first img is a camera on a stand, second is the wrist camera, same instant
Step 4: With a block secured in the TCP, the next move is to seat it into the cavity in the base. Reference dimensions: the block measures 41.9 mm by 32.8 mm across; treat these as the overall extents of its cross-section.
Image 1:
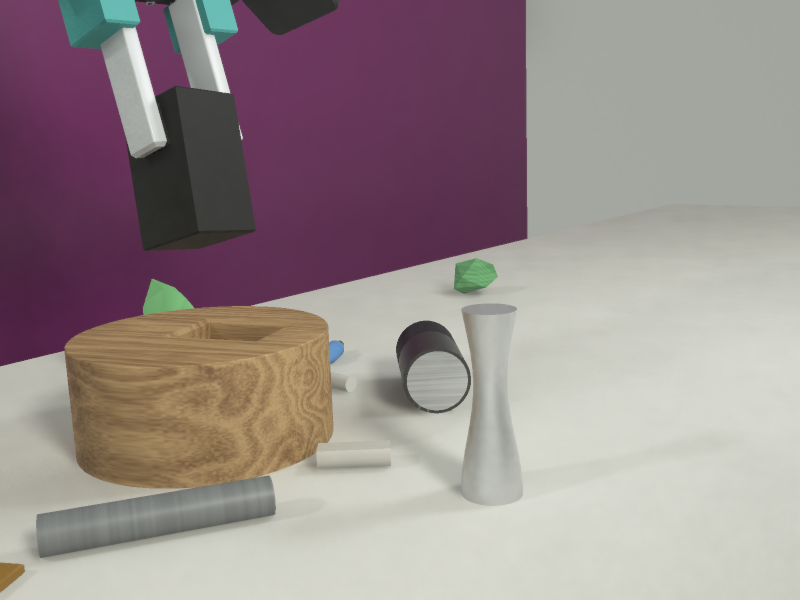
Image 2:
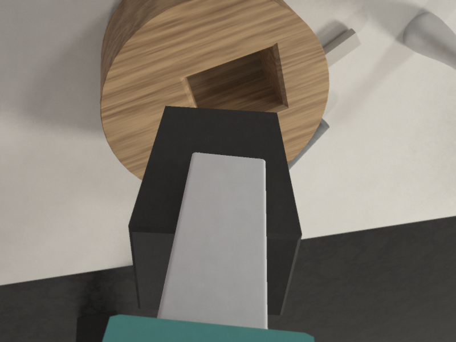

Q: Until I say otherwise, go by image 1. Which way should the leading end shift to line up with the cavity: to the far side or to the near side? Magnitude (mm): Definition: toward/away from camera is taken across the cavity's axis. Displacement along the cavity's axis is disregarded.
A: Near side, 14.3 mm
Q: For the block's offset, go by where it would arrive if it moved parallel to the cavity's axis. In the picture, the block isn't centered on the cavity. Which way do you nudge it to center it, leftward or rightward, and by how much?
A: Rightward, 10.9 mm
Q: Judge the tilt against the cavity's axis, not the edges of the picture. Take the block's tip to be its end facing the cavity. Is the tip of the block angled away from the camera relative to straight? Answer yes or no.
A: no
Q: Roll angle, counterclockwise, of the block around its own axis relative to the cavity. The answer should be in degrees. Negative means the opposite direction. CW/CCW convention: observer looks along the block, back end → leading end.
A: -19
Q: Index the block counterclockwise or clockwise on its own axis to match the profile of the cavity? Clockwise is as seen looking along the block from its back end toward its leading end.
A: Counterclockwise
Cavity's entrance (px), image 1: [230, 329]
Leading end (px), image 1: [199, 241]
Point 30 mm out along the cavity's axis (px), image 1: [225, 264]
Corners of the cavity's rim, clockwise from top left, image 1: [169, 335], [209, 319], [289, 322], [254, 340]
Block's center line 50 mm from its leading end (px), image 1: [182, 136]
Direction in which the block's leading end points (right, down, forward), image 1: [0.17, 0.98, -0.05]
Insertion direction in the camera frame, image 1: [0.04, 0.98, 0.18]
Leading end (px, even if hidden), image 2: [219, 144]
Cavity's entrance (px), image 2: [237, 93]
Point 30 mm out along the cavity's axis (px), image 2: [255, 129]
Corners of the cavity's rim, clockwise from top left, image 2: [185, 79], [273, 47], [284, 106], [206, 134]
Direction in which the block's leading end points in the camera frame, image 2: [0.01, -0.59, 0.81]
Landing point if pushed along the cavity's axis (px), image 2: [201, 94]
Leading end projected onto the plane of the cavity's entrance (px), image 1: [206, 324]
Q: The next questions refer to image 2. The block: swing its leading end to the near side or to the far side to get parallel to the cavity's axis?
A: Near side
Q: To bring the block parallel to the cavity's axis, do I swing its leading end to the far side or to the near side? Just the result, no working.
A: Near side
